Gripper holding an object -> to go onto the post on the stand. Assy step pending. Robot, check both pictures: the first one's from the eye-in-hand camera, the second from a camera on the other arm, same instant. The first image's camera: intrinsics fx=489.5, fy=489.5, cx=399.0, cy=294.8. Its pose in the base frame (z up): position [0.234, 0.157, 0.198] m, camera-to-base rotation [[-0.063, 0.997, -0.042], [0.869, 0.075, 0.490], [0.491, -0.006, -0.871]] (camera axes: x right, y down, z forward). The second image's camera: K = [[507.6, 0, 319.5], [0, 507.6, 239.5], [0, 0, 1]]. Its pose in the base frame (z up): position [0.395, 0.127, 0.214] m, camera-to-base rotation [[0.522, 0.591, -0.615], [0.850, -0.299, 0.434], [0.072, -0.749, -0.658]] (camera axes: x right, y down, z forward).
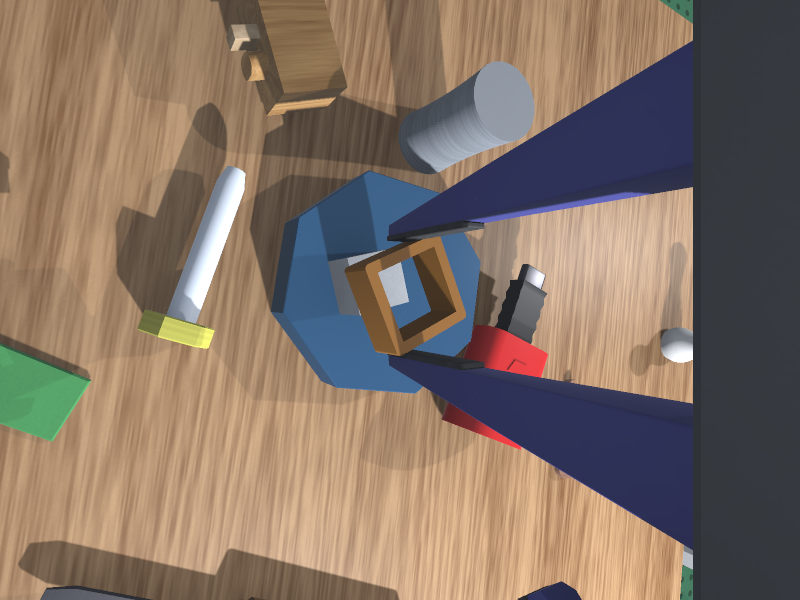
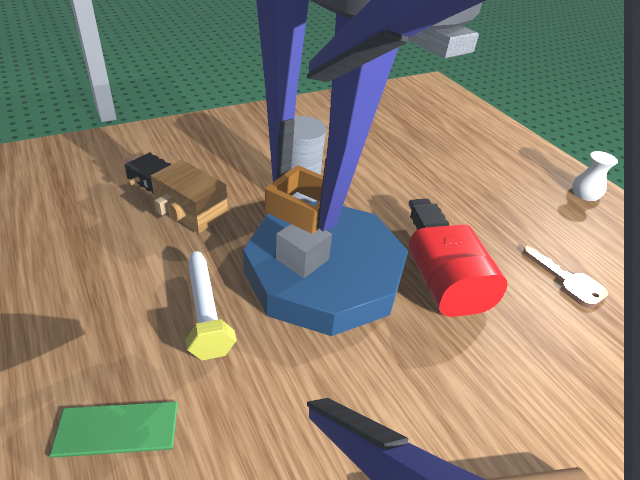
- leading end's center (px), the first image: (395, 293)
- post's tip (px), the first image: (379, 280)
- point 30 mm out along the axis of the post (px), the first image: (422, 277)
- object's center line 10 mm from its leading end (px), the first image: (413, 293)
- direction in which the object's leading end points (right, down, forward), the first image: [-0.55, 0.01, 0.84]
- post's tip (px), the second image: (304, 233)
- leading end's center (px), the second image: (303, 209)
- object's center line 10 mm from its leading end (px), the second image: (305, 192)
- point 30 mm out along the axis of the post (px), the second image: (307, 188)
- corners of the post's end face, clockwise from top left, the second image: (276, 233), (303, 216), (332, 233), (305, 252)
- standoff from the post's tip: 22.1 mm
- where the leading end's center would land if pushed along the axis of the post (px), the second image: (301, 242)
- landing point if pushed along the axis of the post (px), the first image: (365, 294)
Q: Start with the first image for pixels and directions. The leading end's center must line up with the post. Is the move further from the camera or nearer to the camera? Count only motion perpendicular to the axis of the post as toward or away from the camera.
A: further
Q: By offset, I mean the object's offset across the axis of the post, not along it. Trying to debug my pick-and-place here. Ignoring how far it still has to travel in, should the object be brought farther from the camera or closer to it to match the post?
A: Farther
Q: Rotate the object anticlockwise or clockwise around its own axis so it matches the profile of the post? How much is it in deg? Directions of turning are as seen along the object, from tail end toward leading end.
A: 10 deg clockwise
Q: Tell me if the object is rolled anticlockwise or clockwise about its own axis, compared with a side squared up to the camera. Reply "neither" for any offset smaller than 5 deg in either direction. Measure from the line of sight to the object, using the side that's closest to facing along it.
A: anticlockwise
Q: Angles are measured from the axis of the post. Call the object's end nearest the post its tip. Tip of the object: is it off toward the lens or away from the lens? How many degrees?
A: Toward the lens, 4°
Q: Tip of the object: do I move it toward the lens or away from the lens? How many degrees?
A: Away from the lens, 4°
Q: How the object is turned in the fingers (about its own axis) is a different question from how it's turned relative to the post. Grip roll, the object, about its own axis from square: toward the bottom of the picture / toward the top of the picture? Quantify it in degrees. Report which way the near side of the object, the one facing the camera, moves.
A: 23 deg down
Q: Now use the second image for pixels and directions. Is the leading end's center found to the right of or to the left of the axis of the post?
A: left
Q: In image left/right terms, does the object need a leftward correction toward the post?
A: No
